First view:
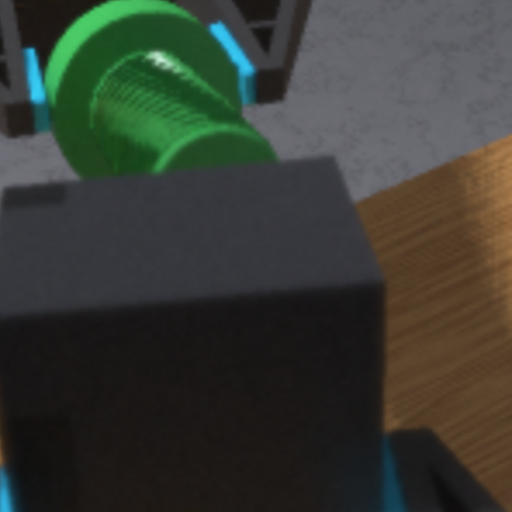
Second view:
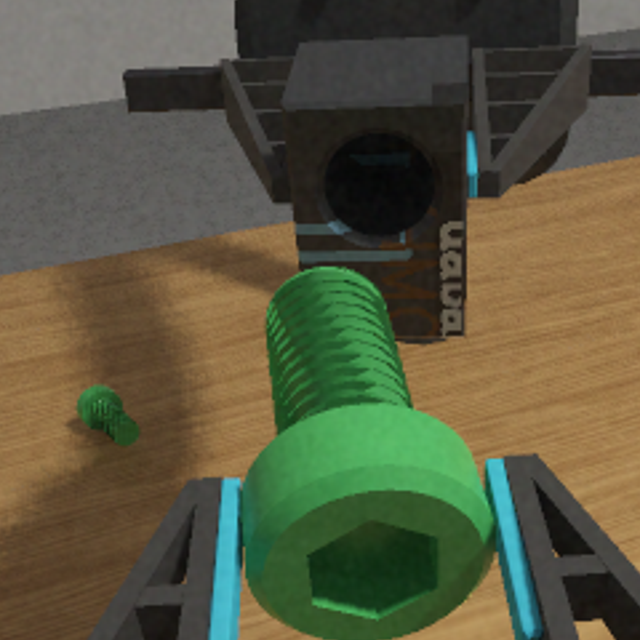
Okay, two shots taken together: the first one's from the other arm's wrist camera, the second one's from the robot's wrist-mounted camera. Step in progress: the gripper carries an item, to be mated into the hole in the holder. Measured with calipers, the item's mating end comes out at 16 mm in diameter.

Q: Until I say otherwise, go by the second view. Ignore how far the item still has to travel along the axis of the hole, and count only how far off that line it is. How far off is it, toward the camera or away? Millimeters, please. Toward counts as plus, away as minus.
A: -2.6 mm

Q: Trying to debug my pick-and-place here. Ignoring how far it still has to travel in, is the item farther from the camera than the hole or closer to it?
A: Farther

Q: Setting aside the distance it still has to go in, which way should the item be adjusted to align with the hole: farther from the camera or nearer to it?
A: Nearer

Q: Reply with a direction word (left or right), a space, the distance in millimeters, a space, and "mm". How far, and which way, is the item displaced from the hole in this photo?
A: left 4.8 mm

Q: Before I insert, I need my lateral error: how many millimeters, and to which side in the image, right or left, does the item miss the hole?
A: 4.8 mm, left

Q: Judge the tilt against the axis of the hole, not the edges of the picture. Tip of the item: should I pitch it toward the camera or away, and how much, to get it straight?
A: Toward, 2°

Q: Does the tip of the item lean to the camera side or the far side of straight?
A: It leans to the far side, by 2°.

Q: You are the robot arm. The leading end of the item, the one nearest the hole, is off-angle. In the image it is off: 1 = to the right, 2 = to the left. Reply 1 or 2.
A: 2

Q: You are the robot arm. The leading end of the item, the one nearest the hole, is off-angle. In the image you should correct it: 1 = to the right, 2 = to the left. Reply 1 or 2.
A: 1
